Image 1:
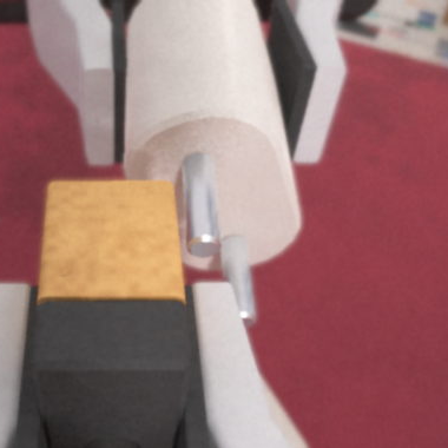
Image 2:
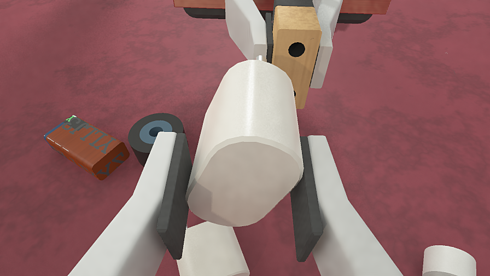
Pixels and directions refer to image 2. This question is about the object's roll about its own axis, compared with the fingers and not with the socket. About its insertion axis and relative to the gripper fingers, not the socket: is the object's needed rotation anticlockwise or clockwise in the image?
anticlockwise
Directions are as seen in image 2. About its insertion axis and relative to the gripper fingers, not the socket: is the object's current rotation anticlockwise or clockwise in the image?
clockwise
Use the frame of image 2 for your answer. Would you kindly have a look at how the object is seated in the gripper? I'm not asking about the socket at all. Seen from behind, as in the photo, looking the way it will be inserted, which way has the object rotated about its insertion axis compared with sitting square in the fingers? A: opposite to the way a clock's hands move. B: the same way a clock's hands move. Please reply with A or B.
B
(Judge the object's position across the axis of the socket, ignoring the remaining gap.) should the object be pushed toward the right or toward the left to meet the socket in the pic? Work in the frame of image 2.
toward the right
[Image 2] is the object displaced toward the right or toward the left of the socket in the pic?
toward the left
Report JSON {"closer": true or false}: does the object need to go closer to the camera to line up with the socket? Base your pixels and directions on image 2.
{"closer": true}
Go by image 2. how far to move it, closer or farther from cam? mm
closer, 1.4 mm
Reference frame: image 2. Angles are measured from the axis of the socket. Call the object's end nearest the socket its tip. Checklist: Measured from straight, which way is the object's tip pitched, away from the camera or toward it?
The tip is pitched 5° away from the camera.
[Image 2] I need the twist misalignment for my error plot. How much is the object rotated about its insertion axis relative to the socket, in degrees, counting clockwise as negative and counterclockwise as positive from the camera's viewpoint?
-24°
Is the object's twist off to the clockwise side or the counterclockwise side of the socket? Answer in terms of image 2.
clockwise
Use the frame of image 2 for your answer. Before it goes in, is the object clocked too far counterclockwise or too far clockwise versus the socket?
clockwise
